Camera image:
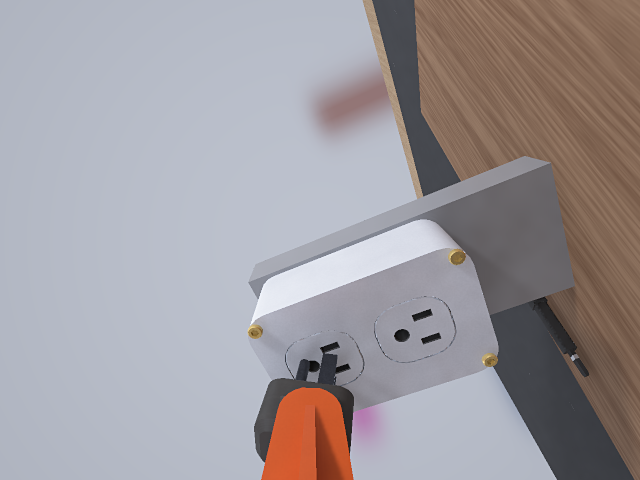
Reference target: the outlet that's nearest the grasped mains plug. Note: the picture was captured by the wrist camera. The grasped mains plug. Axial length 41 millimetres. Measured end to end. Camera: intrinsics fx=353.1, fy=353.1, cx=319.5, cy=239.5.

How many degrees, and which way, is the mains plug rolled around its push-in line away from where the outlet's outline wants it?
25° clockwise.
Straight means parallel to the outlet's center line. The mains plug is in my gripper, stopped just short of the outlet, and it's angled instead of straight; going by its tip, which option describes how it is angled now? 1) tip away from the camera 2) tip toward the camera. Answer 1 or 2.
2
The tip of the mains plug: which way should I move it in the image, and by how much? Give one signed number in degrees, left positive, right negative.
8°
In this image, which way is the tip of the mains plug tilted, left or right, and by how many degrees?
Right, 8 degrees
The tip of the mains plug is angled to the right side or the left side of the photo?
It is angled to the right side.
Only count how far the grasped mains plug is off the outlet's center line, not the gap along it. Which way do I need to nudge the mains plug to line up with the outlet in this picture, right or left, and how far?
Right, 2.9 mm
